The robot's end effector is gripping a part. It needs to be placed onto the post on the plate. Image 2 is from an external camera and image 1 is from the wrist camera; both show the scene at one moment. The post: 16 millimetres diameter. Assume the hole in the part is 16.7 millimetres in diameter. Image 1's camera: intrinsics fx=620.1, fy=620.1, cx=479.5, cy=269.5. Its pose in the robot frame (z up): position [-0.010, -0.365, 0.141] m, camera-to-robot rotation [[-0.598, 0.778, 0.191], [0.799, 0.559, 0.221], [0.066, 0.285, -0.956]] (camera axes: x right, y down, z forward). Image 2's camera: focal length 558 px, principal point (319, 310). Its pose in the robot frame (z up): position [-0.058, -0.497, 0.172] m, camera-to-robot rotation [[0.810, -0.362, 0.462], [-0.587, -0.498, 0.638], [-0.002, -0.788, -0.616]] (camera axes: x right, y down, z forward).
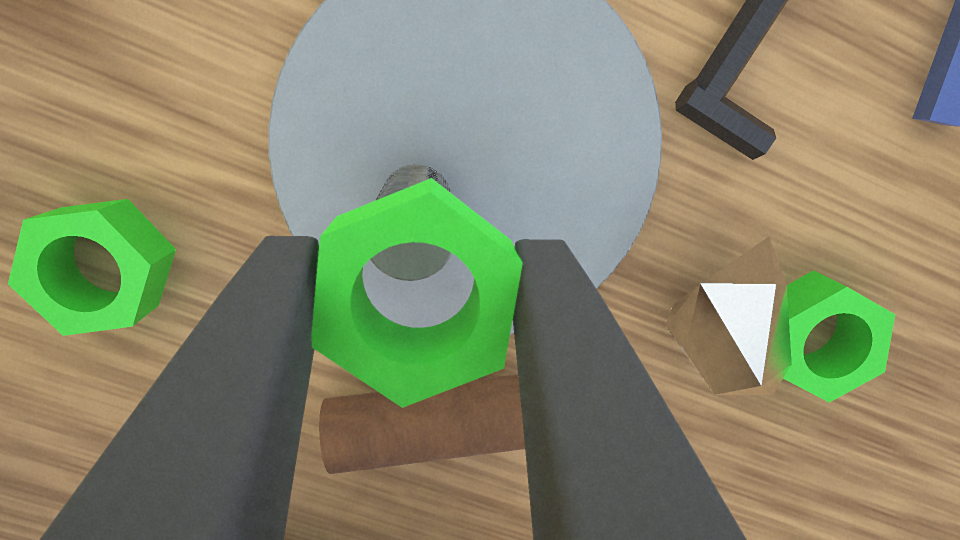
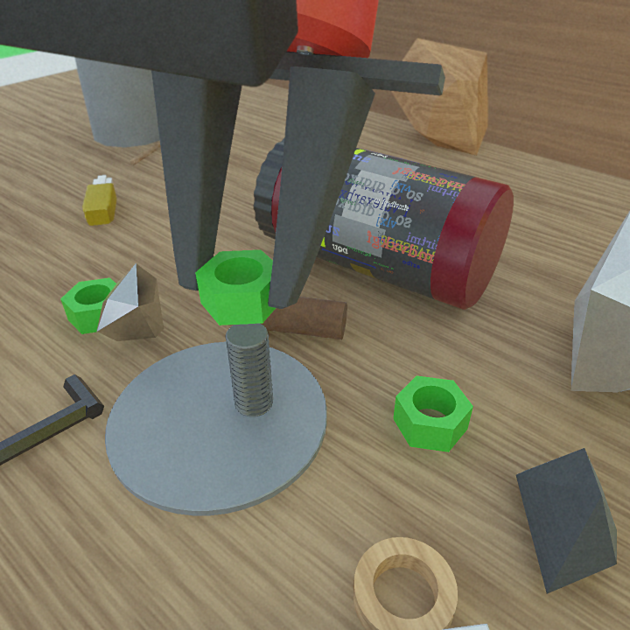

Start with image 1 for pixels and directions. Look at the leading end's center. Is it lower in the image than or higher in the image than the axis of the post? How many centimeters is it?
0.30 cm lower
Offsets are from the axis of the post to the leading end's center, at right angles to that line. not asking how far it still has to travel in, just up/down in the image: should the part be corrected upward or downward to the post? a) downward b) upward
b
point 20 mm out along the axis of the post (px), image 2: (241, 289)
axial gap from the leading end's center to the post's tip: 1.19 cm
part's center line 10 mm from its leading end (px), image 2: (239, 279)
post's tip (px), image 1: (409, 237)
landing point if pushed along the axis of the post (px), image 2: (245, 327)
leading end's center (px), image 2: (242, 301)
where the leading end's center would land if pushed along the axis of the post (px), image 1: (420, 254)
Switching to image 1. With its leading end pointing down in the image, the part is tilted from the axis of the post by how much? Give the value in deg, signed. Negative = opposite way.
0.8
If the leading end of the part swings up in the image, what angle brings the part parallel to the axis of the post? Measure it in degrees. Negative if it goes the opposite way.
0.8
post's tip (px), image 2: (246, 333)
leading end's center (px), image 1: (418, 275)
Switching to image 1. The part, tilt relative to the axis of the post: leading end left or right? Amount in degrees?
0.0°
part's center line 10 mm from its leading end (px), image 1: (416, 296)
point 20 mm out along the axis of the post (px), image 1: (402, 272)
